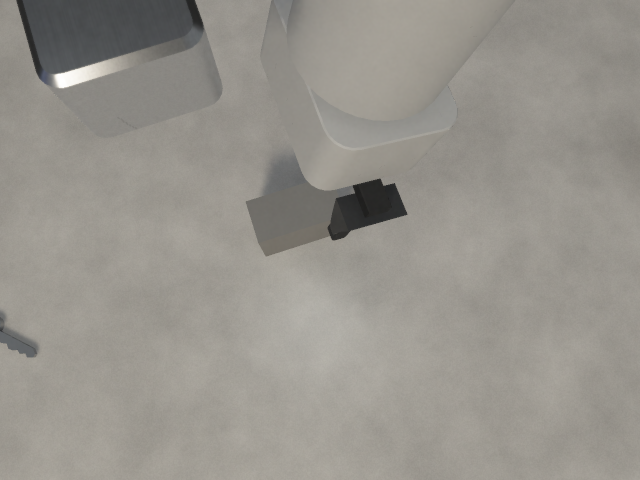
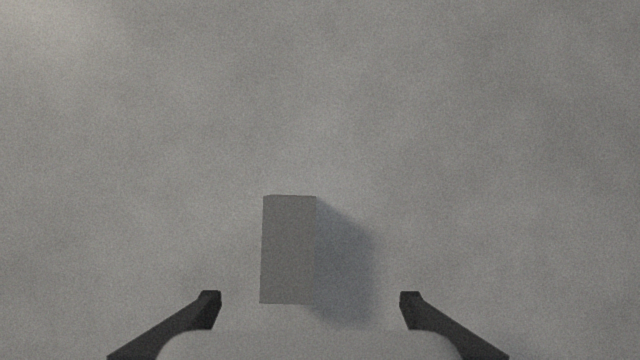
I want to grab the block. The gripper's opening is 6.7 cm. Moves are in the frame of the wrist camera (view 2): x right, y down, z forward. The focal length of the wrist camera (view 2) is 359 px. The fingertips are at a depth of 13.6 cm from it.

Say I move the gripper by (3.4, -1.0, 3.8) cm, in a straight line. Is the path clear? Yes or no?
No

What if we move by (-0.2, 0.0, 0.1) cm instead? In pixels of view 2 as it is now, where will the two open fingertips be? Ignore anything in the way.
(218, 297) and (393, 298)

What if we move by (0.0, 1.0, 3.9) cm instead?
(244, 292) and (381, 293)

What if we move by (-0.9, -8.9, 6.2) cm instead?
(235, 99) and (357, 101)

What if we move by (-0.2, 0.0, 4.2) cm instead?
(240, 270) and (376, 271)

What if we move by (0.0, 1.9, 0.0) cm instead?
(221, 348) and (399, 348)

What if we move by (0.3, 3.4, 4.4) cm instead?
(252, 337) and (385, 337)

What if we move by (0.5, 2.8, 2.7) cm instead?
(248, 341) and (396, 341)
